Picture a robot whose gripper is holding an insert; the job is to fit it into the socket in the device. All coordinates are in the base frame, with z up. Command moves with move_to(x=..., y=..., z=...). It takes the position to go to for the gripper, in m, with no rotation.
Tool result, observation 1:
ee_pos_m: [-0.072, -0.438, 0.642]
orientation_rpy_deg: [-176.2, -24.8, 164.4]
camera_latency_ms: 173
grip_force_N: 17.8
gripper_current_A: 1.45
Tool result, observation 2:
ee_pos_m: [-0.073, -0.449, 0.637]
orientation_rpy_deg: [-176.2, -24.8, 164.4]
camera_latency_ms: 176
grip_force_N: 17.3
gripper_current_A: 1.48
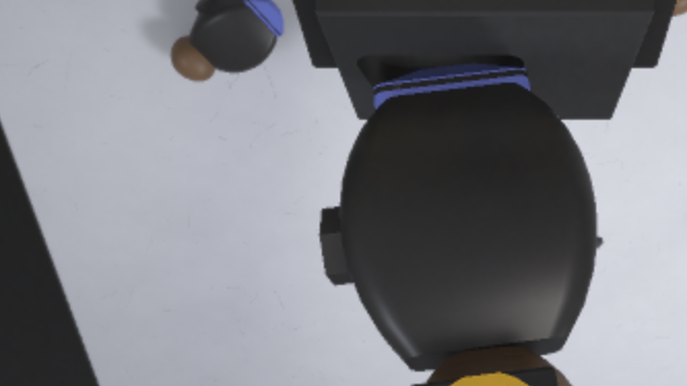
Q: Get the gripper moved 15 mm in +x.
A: move_to(x=-0.058, y=-0.449, z=0.637)
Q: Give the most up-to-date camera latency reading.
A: 176 ms
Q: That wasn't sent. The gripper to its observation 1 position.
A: move_to(x=-0.072, y=-0.438, z=0.642)
